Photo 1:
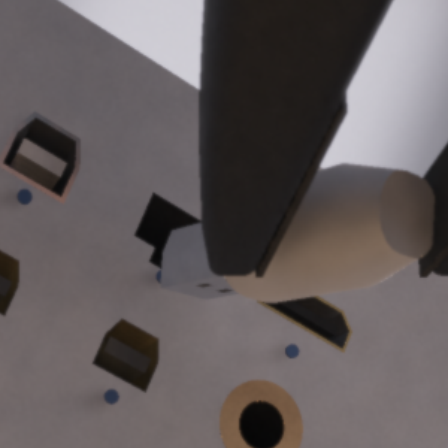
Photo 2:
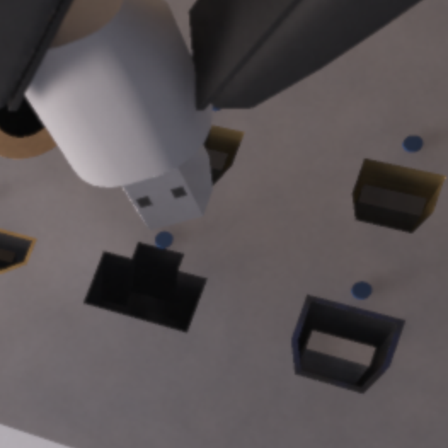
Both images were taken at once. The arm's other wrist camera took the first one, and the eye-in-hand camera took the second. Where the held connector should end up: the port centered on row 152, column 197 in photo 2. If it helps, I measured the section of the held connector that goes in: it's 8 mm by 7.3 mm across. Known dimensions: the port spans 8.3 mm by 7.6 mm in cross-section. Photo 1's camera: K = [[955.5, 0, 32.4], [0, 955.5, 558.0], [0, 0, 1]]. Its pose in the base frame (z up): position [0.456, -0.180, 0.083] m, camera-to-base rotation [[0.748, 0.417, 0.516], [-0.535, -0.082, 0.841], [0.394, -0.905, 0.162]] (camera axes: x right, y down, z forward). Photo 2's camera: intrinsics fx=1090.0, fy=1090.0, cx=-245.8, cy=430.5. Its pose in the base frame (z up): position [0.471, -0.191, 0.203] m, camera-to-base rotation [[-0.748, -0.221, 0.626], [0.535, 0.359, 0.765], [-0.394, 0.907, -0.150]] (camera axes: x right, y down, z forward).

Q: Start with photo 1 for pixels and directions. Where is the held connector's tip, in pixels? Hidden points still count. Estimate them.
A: (184, 265)

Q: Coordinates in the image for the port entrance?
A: (129, 353)

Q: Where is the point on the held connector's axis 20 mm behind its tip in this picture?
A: (311, 236)

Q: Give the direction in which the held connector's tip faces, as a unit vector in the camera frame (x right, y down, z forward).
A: [-0.57, -0.09, 0.82]

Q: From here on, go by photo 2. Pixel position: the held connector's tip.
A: (174, 196)

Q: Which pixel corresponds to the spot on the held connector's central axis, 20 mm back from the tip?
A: (114, 87)

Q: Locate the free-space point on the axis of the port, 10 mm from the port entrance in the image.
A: (207, 105)

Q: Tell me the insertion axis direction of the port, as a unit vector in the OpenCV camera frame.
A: [0.27, 0.27, 0.92]

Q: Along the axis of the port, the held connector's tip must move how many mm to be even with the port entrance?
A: 8 mm

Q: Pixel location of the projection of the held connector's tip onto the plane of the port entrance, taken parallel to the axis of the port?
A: (168, 229)

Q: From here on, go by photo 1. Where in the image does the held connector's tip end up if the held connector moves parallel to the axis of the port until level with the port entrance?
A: (158, 286)

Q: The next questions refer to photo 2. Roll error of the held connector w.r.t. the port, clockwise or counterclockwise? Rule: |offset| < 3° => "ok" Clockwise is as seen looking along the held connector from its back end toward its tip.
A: counterclockwise

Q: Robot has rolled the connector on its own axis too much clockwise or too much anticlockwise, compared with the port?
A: anticlockwise

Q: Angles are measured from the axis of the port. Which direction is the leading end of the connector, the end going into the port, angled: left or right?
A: right

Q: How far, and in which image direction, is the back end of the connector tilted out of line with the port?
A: 20.5° to the left

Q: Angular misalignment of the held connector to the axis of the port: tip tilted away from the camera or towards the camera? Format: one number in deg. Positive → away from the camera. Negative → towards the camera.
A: -3.0

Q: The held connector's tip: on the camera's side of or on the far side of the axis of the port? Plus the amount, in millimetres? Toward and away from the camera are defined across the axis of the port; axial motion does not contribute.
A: 10 mm to the camera's side

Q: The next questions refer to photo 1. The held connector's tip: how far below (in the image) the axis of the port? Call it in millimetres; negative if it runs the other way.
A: -9

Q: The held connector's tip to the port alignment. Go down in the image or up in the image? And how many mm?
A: 9 mm down

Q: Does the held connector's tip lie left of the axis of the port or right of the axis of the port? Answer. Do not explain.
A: right

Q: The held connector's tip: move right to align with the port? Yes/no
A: no
